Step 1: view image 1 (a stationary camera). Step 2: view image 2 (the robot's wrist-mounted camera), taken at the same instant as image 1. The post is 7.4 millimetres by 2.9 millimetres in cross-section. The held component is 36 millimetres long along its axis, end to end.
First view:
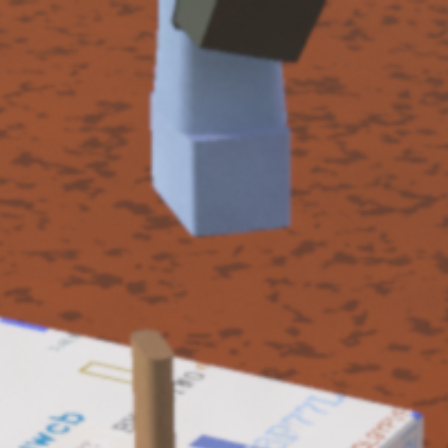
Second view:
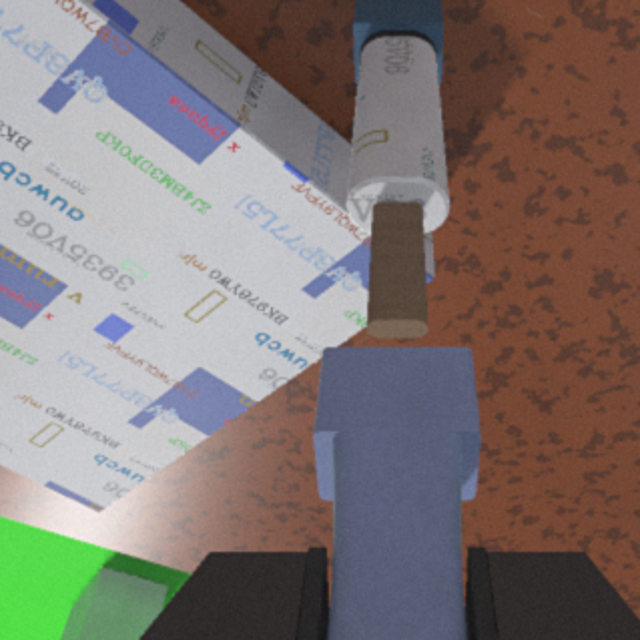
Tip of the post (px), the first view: (152, 344)
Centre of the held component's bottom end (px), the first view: (221, 207)
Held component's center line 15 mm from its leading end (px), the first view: (219, 59)
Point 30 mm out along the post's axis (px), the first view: (143, 52)
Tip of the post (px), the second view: (397, 329)
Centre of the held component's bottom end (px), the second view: (397, 379)
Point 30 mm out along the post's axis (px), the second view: (395, 585)
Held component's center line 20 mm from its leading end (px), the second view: (397, 584)
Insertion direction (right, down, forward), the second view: [0.00, -0.56, 0.83]
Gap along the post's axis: 13.7 mm
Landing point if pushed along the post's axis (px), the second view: (397, 283)
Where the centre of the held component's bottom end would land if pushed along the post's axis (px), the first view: (222, 335)

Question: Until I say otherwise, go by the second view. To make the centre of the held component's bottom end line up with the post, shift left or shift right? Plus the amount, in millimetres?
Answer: 0.0 mm

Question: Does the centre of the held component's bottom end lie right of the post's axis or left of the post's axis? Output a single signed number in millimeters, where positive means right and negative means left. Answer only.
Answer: 0.0

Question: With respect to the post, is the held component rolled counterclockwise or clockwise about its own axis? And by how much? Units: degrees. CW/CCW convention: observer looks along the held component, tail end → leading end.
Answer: 0 degrees

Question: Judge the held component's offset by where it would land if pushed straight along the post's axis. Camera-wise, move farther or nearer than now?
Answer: Farther

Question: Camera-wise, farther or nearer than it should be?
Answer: Nearer

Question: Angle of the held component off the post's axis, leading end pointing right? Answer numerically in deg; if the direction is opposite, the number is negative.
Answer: 0
